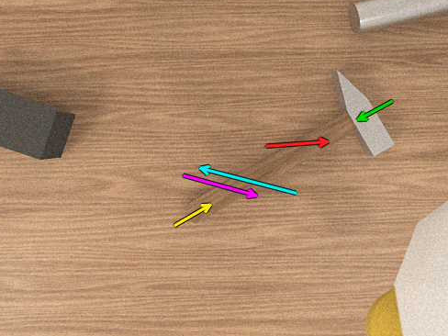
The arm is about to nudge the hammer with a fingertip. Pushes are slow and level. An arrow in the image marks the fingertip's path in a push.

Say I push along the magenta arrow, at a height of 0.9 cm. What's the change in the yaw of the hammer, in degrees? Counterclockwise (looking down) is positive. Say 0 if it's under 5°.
17
